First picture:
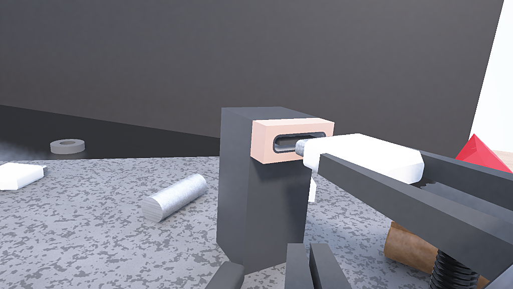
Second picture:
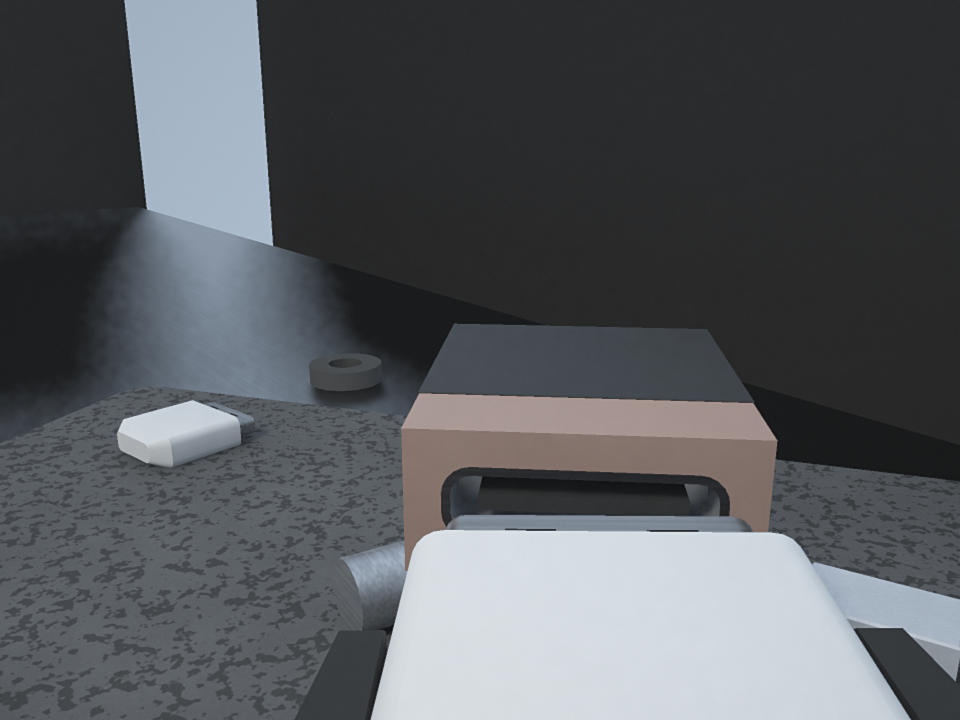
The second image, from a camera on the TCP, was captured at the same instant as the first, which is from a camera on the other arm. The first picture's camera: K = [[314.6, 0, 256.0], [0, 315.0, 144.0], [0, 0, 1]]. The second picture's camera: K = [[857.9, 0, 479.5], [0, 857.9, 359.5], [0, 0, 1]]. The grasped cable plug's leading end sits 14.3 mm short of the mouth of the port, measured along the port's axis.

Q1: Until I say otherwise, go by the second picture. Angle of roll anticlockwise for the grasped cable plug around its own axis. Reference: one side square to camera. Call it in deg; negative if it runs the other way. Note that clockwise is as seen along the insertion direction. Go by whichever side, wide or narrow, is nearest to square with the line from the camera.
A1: -10
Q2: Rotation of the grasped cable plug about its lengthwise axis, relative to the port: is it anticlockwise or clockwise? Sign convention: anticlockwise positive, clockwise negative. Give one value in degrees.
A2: +1
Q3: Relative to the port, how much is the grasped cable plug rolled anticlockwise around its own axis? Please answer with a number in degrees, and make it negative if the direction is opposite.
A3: +1
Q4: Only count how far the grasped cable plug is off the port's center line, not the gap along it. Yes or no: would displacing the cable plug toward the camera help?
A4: No
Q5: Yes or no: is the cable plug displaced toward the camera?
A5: Yes
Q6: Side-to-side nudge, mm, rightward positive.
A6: -1.4 mm
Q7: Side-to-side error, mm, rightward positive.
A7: 1.4 mm
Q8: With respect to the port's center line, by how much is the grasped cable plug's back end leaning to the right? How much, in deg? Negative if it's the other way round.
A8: +3
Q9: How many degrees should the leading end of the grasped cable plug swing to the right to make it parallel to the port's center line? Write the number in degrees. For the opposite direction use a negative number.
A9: +3
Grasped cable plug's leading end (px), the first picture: [320, 144]
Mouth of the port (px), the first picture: [300, 142]
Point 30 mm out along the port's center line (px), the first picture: [340, 158]
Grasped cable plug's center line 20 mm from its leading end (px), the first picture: [351, 155]
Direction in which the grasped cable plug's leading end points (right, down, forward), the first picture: [-0.54, -0.26, 0.80]
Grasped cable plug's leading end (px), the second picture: [597, 545]
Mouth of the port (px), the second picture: [582, 508]
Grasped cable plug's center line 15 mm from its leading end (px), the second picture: [611, 625]
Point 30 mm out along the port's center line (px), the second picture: [589, 653]
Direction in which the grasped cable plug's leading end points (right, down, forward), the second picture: [0.05, -0.28, 0.96]
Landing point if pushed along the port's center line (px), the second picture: [593, 490]
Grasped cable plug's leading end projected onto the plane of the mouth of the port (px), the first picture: [302, 137]
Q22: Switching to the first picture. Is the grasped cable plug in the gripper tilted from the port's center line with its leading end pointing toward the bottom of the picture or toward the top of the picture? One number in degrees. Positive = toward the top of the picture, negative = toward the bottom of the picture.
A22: -1
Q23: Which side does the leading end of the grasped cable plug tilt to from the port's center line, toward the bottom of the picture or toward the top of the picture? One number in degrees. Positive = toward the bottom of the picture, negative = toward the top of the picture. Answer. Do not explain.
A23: +1
